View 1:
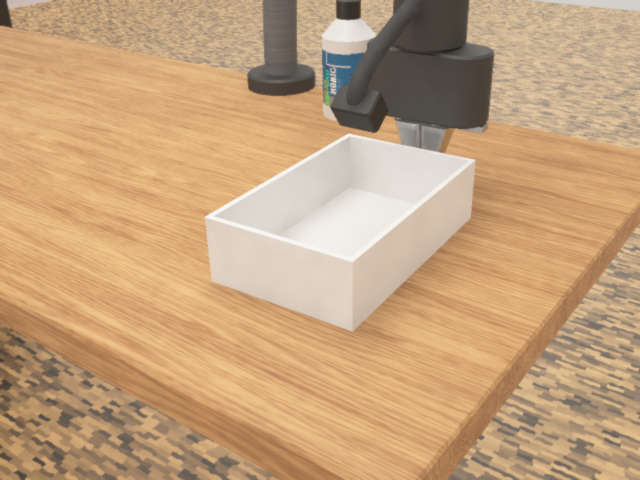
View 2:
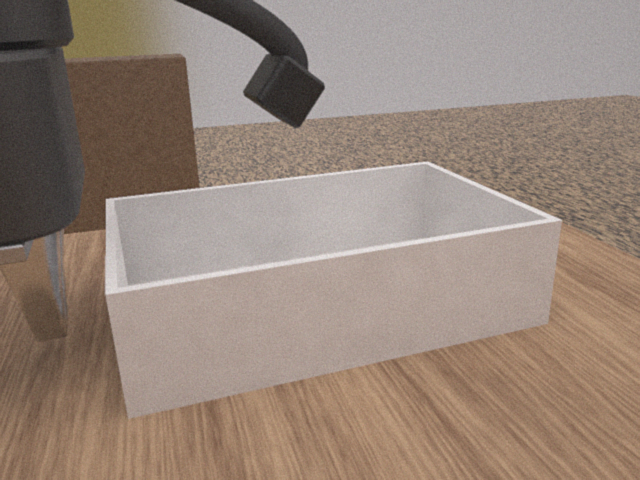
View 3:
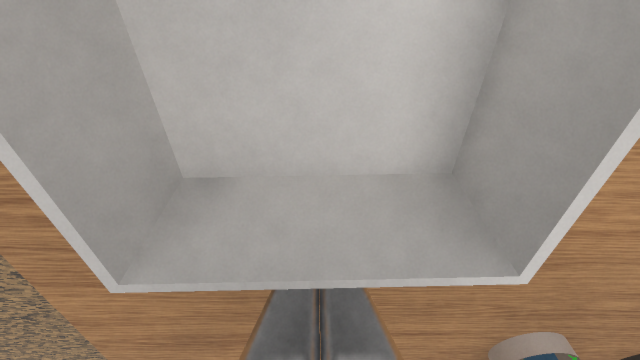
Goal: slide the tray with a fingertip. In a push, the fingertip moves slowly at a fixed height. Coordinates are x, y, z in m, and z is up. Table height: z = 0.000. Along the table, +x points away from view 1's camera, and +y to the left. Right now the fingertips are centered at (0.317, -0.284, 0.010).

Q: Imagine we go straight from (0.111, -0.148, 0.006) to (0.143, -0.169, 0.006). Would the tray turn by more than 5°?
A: No
